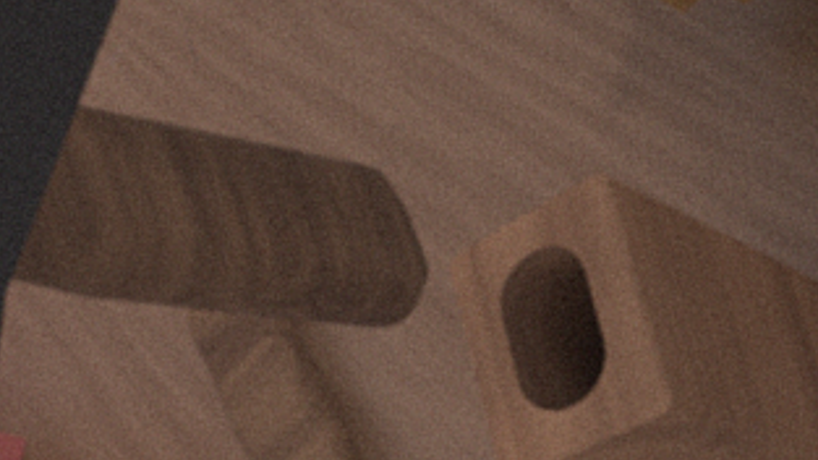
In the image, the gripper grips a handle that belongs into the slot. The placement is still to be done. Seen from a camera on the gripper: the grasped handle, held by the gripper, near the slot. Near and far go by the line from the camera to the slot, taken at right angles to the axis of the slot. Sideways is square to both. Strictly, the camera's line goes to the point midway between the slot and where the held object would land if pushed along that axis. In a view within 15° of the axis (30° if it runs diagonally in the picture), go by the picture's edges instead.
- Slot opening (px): (551, 328)
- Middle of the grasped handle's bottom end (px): (397, 250)
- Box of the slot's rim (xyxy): [500, 246, 605, 410]
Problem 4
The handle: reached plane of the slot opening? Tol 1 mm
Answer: No
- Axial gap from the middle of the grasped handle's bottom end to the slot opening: 22.0 mm
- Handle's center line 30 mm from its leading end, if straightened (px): (150, 149)
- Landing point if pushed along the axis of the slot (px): (545, 311)
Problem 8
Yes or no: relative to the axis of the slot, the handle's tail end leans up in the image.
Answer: No
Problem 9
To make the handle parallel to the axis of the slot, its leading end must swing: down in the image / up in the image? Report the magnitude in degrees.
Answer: Down, 7°
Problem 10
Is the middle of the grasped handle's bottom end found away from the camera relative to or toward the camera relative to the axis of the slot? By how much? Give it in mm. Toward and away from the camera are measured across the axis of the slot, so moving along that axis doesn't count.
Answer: Away, 1.4 mm
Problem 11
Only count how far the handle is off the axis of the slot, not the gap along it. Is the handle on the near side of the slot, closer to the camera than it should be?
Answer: No
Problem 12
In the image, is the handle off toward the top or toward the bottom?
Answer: Top
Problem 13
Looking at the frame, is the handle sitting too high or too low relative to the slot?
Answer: Too high
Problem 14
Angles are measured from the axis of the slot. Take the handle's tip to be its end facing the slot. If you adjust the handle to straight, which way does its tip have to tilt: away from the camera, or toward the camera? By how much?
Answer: Toward the camera, 9 degrees
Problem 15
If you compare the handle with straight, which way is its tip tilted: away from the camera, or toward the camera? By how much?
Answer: Away from the camera, 9 degrees
